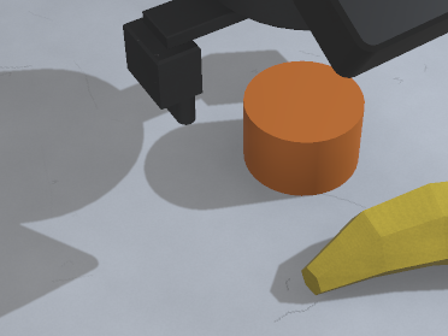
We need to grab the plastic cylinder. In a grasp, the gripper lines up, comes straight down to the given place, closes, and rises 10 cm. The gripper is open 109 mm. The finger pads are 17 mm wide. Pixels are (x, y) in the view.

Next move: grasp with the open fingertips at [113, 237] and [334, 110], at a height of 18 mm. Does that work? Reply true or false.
false
